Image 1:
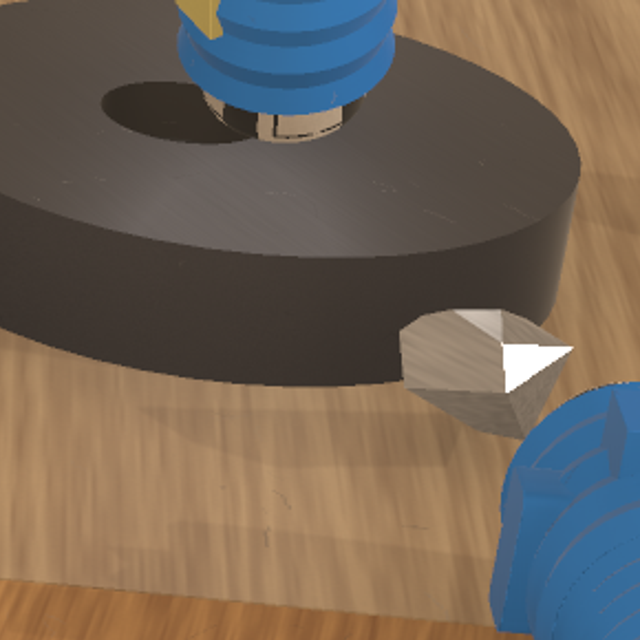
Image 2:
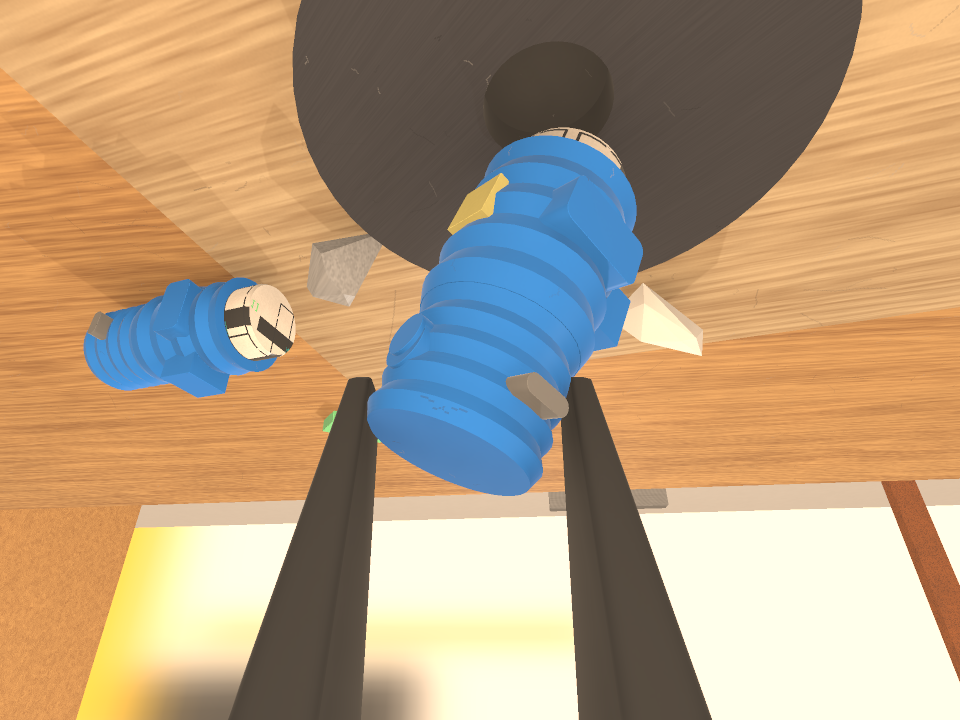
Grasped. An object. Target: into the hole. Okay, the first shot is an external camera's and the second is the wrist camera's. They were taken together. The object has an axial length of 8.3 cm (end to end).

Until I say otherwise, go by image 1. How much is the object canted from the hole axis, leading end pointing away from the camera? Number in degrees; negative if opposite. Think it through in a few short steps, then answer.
If it were straight, the object would be seen about 70° from end-on
It's seen about 49° from end-on
Its tail end leans 70 - 49 = 21° towards the camera, so its leading end points away from the camera
Answer: 21

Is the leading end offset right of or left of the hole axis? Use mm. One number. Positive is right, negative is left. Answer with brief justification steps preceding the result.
Leading end at (284, 89), hole at (184, 112)
Gap along the axis ≈ 5.6 mm
Pushed straight in, it lands at (280, 117)
Its miss has a component of 95.7 px right
Scale that way ≈ 5.34 px/mm
Offset = 95.7 / 5.34 = 17.9 mm
Answer: 17.9

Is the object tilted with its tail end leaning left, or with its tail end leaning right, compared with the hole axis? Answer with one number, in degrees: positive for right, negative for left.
-5

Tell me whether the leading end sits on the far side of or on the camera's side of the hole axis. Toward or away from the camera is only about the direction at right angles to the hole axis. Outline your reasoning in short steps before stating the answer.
Image 1: leading end at (284, 89), hole at (184, 112)
Image 2: leading end at (568, 177), hole at (547, 107)
Let g be the gap along the axis, d the offset away from image 1's camera, and s the offset to the right in image 1
s ≈ 17.9 mm
In image 1 it looks 6.4 mm out along the axis: 0.94 g + 0.35 d - 0.01 s = 6.4
In image 2 it looks 3.3 mm across the axis (right is positive): 1.0 d - 0.02 s = 3.3
Solving: g = 5.6 mm, d = 3.7 mm
Answer: Far side
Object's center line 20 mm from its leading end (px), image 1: (287, 5)
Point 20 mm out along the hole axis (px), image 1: (197, 9)
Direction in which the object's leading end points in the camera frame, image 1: [0.03, 0.64, 0.77]
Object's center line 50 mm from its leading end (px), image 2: (505, 322)
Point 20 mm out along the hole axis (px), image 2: (554, 163)
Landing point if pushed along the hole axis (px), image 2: (566, 163)

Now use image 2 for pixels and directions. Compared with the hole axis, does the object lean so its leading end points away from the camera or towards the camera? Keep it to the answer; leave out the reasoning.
Away

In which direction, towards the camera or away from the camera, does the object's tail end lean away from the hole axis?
Towards
